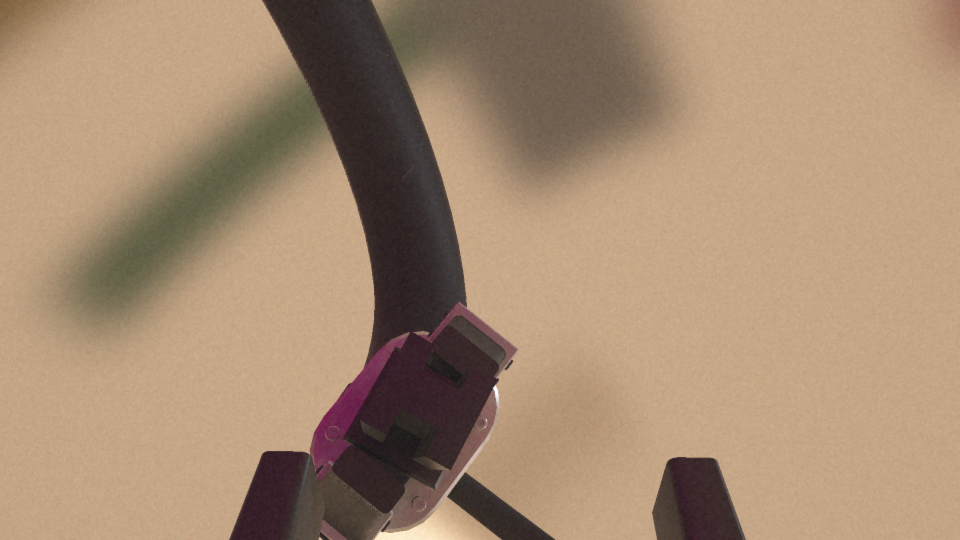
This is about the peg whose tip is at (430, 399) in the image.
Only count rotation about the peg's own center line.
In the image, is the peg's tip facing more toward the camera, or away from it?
Toward
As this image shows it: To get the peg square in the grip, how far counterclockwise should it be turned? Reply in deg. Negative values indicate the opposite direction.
-10
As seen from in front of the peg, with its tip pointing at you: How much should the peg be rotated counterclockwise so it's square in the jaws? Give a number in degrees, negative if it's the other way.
-10
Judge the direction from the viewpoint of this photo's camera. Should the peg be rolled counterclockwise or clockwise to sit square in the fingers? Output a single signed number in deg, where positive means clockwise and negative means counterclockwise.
+10
